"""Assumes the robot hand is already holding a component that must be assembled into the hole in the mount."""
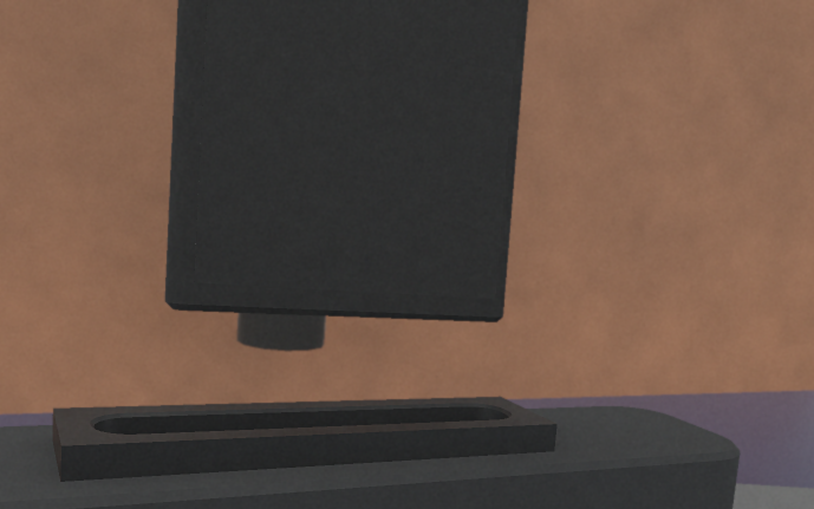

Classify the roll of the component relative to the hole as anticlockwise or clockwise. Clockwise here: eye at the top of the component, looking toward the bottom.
anticlockwise
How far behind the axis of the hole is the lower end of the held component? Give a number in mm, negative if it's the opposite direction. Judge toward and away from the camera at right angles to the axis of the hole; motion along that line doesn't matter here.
+17.1
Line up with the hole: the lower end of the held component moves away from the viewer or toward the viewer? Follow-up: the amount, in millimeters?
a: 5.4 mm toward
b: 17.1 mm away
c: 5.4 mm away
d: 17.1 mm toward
d
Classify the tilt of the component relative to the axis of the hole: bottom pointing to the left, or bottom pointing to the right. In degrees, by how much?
0°
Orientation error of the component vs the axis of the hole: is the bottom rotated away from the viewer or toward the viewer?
toward
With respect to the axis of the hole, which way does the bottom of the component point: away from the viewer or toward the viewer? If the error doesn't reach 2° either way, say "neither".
toward
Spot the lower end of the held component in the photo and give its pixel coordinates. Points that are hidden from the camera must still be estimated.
(350, 316)
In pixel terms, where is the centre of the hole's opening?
(321, 416)
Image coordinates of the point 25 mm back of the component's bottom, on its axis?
(358, 185)
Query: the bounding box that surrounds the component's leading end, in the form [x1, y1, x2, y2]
[172, 308, 498, 322]
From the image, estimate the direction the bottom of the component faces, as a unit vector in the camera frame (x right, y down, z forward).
[-0.08, 0.99, 0.10]
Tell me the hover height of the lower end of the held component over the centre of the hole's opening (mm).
15.9 mm
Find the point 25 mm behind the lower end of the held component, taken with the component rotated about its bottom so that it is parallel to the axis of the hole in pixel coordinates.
(358, 185)
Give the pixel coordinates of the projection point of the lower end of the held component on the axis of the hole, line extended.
(326, 328)
